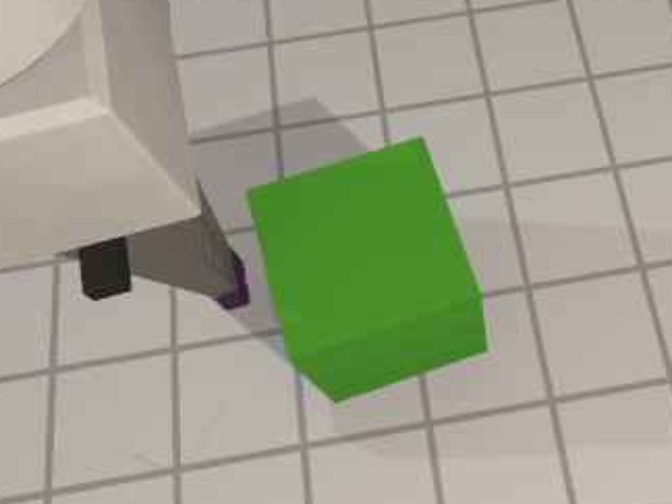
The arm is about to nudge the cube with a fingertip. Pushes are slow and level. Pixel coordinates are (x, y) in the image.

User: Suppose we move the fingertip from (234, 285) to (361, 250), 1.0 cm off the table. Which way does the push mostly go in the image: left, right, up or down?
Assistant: right

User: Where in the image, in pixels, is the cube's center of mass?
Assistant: (376, 277)

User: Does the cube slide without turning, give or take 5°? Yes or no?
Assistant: No
